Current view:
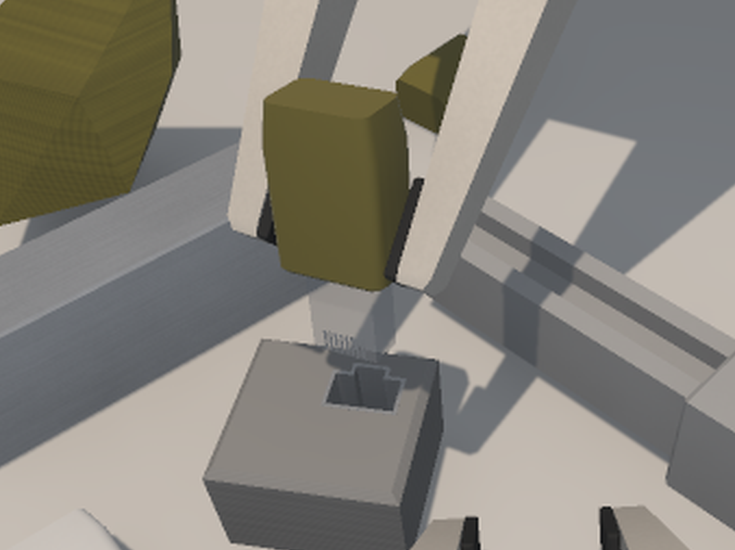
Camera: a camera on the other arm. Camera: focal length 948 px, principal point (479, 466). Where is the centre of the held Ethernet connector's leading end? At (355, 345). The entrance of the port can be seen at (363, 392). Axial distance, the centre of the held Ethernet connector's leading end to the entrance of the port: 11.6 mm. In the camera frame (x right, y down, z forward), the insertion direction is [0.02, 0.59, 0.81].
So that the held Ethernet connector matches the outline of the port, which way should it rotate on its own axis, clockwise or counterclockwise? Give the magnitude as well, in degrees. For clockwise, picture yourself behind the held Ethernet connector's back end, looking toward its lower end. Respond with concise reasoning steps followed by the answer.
Across its lower end, its midline runs from (325, 337) to (386, 353)
Matched to the port, that would run from (322, 342) to (389, 349)
So it's rolled about 14° clockwise
=> counterclockwise, 14 deg
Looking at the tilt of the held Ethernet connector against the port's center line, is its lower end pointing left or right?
left
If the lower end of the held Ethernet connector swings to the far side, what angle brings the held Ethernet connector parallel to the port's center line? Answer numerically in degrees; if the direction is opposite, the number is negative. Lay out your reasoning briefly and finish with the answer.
If it were straight, the held Ethernet connector would be seen about 44° from end-on
It's seen about 56° from end-on
Its back end leans 56 - 44 = 12° to the far side, so its lower end points to the near side
=> 12
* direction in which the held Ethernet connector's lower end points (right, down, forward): [0.00, 0.75, 0.66]
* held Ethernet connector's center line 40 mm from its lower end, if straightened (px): (319, 136)
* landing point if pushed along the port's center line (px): (363, 391)
